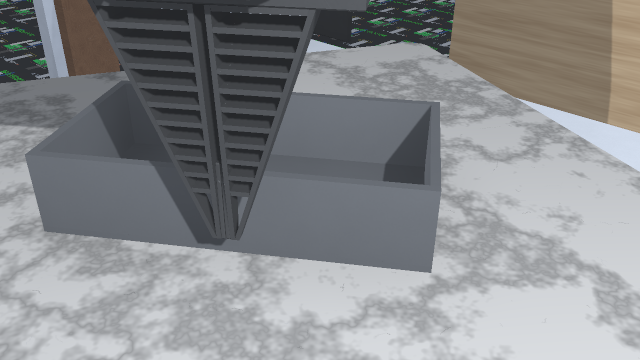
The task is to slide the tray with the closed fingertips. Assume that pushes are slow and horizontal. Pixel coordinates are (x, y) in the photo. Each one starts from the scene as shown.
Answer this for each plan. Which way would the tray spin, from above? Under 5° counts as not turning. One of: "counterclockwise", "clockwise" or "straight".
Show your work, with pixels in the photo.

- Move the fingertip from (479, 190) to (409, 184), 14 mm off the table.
Center of mass: (254, 173)
The line of the push goes through the center of mass.
That leaves almost no lever to turn it.
Answer: straight

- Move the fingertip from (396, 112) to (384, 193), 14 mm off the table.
Center of mass: (254, 173)
Looking along the push, its line passes 61 mm left of the center of mass.
Pushing on the left turns it clockwise.
Answer: clockwise

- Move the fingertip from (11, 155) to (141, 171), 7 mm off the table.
Center of mass: (254, 173)
Looking along the push, its line passes 1 mm right of the center of mass.
That leaves almost no lever to turn it.
Answer: straight

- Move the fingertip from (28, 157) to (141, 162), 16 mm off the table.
Center of mass: (254, 173)
The line of the push goes through the center of mass.
That leaves almost no lever to turn it.
Answer: straight

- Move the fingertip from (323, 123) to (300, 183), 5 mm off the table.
Center of mass: (254, 173)
Looking along the push, its line passes 20 mm left of the center of mass.
Pushing on the left turns it clockwise.
Answer: clockwise
